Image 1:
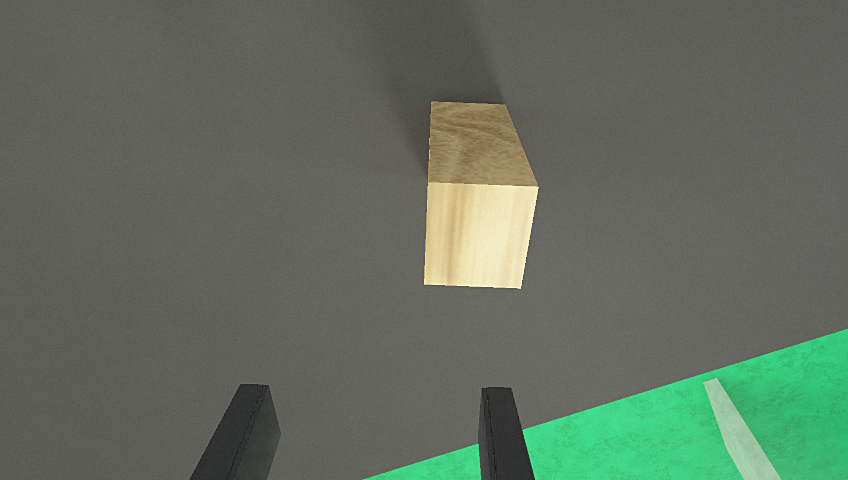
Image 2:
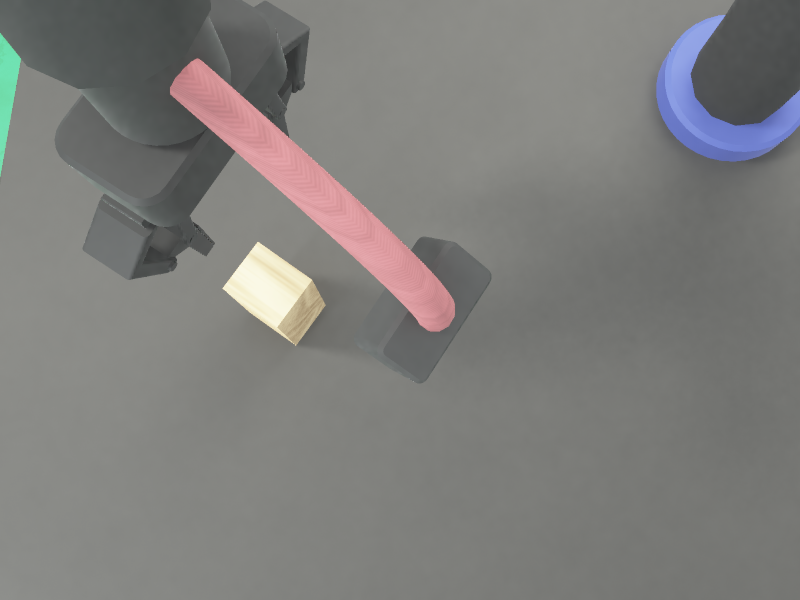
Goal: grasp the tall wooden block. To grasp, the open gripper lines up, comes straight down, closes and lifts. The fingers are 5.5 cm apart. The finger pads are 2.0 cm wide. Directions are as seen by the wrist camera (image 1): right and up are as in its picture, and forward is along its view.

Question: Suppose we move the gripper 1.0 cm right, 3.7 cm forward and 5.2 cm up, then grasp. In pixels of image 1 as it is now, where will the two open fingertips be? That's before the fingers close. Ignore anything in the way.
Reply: (338, 223) and (497, 224)

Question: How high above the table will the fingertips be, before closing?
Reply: 5.3 cm

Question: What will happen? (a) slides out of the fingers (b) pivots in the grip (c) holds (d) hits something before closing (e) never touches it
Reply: d
